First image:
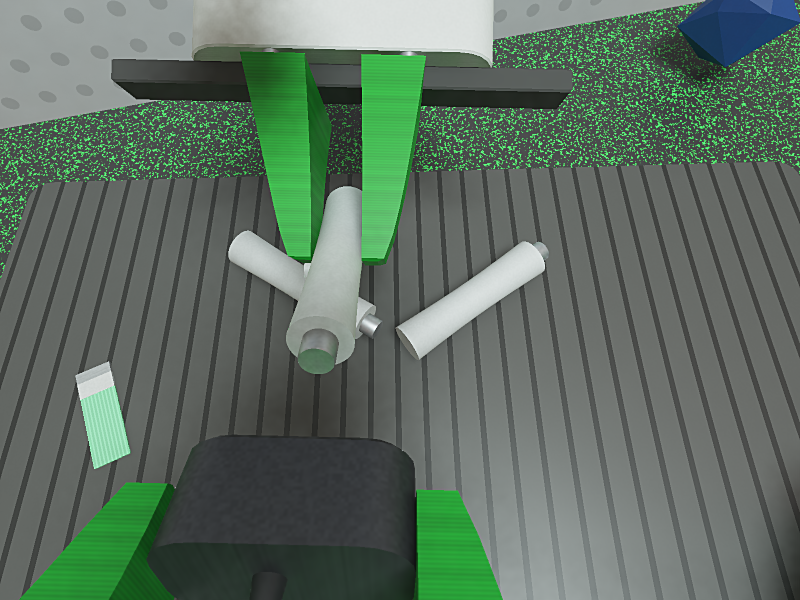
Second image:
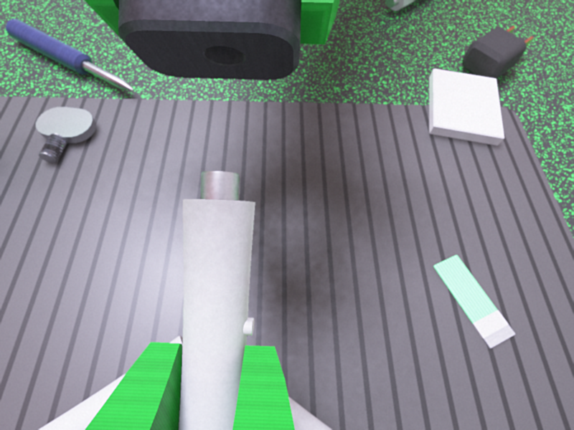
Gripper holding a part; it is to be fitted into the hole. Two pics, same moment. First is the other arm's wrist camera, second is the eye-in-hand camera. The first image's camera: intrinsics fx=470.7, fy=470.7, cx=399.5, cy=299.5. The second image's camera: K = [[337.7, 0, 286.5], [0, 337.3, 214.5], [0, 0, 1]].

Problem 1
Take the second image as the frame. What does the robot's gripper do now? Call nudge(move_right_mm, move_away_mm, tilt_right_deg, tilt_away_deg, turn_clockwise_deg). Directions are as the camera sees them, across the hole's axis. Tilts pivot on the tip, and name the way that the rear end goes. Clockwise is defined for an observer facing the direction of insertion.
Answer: nudge(0.0, 0.0, 0, 0, 0)
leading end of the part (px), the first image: x=316, y=361
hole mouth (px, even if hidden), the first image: x=293, y=470
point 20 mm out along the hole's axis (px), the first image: x=313, y=375
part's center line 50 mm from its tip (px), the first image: x=343, y=233
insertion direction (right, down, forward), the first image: [-0.02, 0.63, -0.78]
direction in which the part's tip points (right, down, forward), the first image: [-0.02, 0.62, -0.78]
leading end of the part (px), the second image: x=220, y=173
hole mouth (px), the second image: x=224, y=56
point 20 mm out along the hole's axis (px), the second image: x=221, y=154
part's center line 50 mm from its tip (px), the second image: x=213, y=419
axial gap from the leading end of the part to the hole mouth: 24 mm
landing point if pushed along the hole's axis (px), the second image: x=224, y=56
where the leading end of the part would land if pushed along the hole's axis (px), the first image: x=293, y=470
